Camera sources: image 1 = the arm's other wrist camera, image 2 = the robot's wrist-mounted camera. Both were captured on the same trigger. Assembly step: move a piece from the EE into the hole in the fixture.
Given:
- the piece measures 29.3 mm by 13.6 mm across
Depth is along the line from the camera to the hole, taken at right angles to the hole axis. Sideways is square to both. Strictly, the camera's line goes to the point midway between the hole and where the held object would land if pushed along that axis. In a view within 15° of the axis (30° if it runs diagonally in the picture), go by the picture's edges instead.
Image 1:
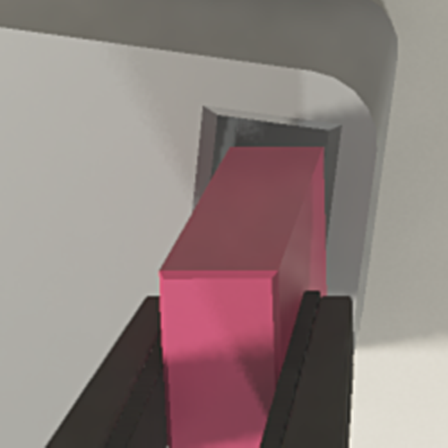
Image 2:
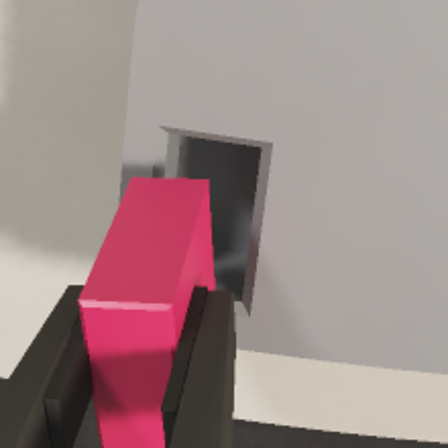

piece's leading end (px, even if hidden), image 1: [280, 238]
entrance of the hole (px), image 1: [259, 226]
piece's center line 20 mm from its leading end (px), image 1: [255, 303]
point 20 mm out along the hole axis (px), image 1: [233, 292]
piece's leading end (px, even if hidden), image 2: [175, 249]
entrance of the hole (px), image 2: [204, 225]
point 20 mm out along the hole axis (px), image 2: [189, 276]
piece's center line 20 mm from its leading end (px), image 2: [157, 309]
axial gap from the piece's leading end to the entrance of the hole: 7.1 mm
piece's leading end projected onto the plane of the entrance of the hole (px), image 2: [181, 231]
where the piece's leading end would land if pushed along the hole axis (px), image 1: [287, 217]
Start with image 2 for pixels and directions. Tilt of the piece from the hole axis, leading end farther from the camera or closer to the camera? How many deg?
3° closer
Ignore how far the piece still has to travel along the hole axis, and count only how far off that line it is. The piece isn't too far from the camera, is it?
Yes, it is.
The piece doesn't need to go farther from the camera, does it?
No, it doesn't.
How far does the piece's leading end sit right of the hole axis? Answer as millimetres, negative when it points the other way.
-3.7
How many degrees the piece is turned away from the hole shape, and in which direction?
8° counterclockwise
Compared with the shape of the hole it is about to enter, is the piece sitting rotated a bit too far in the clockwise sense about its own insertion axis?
No
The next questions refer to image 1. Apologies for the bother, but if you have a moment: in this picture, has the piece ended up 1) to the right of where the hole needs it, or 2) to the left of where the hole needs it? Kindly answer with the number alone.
1
